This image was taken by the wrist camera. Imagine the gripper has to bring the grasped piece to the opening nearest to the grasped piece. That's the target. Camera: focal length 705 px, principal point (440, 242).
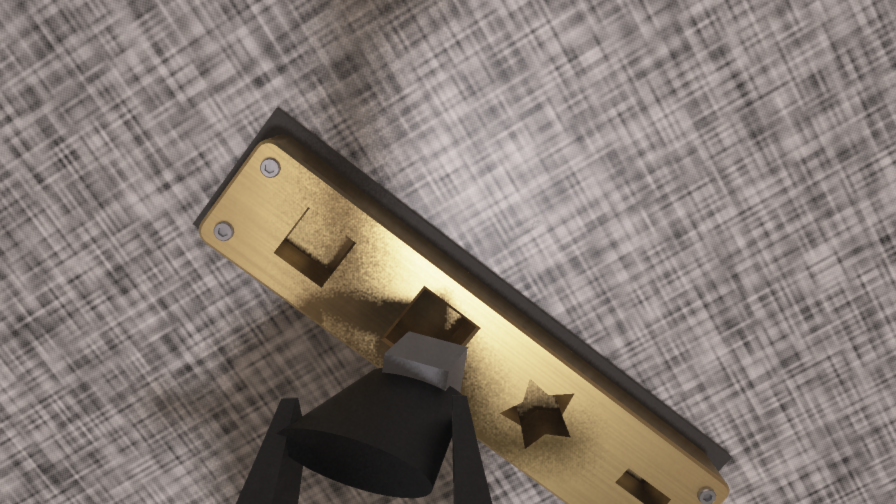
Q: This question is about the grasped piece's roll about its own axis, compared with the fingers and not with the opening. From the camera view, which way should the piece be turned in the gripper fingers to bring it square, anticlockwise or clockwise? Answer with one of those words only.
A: anticlockwise
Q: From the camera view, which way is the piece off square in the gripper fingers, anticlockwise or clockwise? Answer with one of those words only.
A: clockwise
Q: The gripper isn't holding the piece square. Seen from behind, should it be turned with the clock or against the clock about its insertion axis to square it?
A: It should be turned against the clock.
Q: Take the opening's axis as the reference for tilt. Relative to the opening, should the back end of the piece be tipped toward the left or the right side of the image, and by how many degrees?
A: Toward the right side, 18 degrees
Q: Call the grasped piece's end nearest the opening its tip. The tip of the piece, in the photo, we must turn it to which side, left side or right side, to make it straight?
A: left
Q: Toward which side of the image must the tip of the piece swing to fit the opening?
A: Left
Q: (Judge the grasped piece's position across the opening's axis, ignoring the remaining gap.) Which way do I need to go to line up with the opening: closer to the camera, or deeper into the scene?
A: Closer to the camera.
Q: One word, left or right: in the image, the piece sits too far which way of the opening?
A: right
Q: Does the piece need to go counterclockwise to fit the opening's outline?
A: No
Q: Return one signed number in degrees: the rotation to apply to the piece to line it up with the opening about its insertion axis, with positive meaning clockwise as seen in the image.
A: 29
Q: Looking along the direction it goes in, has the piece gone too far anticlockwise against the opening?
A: Yes
